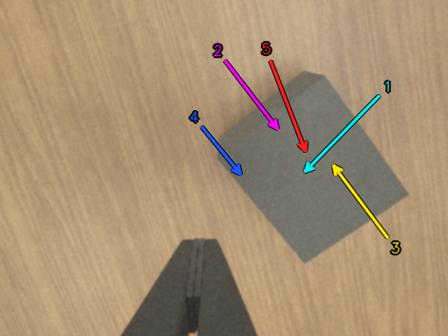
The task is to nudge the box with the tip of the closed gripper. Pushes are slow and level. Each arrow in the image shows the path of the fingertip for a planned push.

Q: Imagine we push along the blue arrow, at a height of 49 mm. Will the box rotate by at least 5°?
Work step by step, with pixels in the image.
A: The push goes from (202, 127) to (240, 173).
In the image, it goes mostly down.
The center of mass is at (304, 162). Projected to the push's height, it's at (310, 171).
The push's line passes left of the center of mass.
Pushing down, left of the center of mass, turns it counterclockwise.
Answer: Yes.
